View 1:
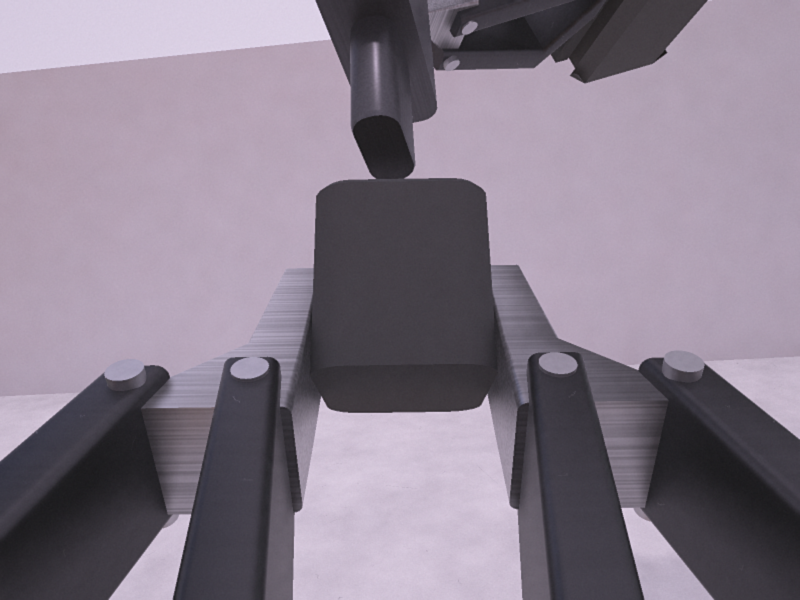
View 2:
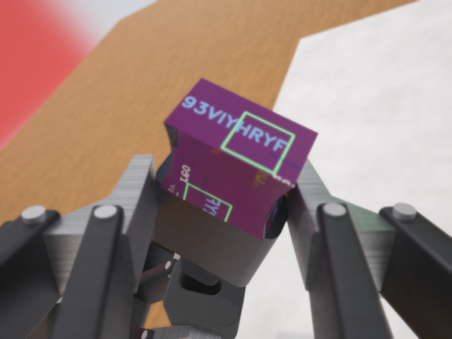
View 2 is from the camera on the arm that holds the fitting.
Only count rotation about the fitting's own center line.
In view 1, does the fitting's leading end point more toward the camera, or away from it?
Toward
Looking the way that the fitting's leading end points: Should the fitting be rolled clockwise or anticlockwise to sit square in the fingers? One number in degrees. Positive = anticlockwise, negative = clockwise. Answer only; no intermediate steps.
27
